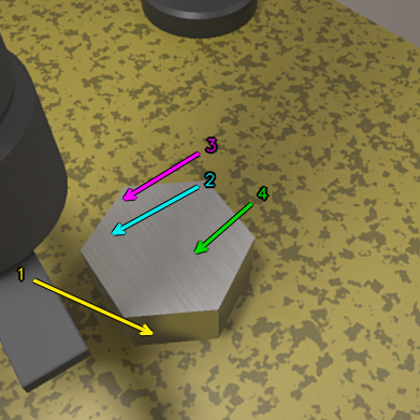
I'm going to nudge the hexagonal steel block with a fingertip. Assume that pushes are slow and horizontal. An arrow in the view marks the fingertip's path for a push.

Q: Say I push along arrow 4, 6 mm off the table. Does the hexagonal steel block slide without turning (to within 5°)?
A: Yes
